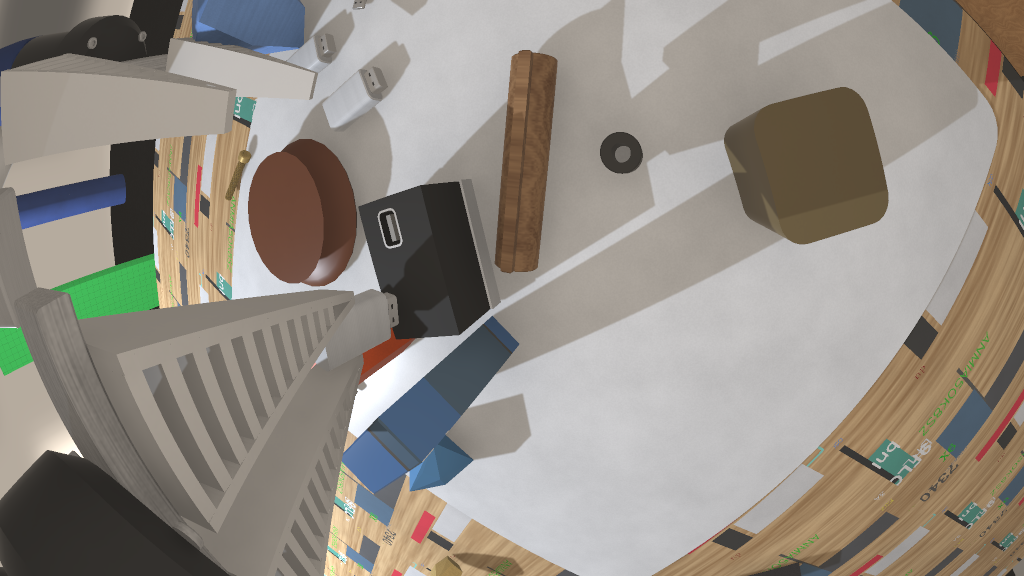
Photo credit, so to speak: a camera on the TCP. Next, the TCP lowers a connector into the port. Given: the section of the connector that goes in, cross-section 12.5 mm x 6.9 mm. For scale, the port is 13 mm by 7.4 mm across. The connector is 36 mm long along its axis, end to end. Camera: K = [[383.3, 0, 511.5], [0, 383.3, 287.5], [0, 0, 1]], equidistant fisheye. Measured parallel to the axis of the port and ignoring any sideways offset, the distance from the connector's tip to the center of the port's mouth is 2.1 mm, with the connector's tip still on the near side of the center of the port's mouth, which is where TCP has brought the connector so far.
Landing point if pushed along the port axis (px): [395, 306]
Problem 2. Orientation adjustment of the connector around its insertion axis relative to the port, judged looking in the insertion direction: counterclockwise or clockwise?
counterclockwise
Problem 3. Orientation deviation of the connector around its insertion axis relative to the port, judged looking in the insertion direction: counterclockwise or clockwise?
clockwise
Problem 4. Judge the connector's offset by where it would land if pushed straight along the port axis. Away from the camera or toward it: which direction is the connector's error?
Away from the camera.
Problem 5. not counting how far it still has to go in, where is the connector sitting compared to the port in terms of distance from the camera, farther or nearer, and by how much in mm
farther, 12.0 mm
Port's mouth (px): [389, 228]
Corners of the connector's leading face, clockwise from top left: [385, 291], [397, 295], [399, 325], [387, 320]
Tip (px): [392, 308]
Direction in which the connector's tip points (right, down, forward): [0.51, -0.30, 0.81]
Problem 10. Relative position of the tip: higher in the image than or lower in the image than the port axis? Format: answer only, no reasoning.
Lower
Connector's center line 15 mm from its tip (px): [362, 322]
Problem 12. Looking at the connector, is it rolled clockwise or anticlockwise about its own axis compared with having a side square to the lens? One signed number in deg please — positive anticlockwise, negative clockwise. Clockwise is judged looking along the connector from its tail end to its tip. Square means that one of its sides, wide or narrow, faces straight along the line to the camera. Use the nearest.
-31
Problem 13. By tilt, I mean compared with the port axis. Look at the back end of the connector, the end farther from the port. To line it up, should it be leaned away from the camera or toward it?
Toward it
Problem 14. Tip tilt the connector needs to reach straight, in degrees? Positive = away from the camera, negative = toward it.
+10°
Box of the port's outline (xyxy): [378, 209, 401, 247]
